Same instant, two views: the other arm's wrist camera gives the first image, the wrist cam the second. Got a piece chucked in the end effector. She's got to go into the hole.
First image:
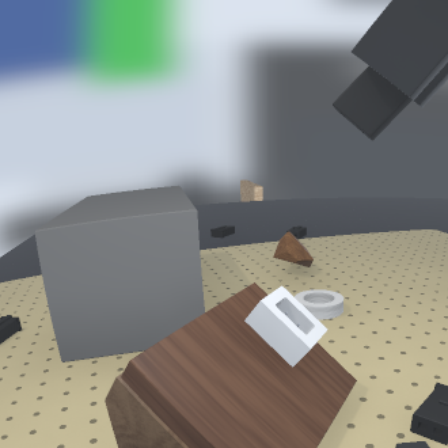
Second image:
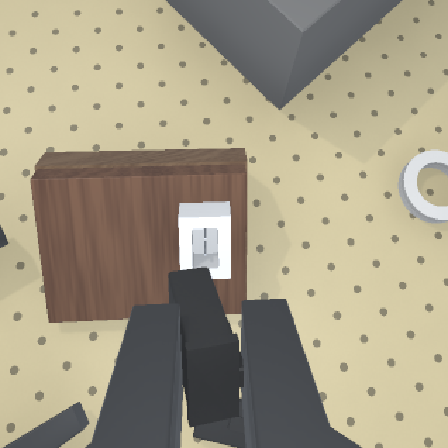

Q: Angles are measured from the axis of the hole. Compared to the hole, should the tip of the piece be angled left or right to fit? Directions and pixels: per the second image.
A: Right.
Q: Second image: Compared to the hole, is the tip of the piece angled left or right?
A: Left.
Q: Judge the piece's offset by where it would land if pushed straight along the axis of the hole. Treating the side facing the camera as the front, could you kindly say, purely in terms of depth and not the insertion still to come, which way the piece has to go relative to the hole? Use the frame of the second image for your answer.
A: Toward the back
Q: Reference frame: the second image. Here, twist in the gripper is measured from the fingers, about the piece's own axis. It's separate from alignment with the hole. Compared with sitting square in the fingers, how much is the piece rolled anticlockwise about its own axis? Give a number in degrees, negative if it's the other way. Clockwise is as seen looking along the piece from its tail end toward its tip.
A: -0.1
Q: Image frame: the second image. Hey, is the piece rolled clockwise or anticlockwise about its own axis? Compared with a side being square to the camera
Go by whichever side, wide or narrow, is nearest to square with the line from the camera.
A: Clockwise
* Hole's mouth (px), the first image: (295, 315)
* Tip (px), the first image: (352, 122)
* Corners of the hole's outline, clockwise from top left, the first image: (274, 304), (285, 296), (315, 326), (306, 335)
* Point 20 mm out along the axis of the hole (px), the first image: (330, 277)
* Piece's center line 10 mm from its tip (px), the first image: (375, 99)
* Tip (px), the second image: (189, 298)
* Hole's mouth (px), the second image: (205, 248)
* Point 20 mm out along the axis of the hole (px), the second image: (205, 283)
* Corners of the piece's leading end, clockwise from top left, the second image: (167, 271), (208, 265), (209, 324), (170, 331)
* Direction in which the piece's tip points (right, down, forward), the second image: [-0.28, -0.33, 0.90]
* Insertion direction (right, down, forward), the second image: [-0.09, -0.32, 0.94]
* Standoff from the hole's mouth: 63.7 mm
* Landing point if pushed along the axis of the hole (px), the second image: (194, 178)
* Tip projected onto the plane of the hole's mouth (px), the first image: (240, 268)
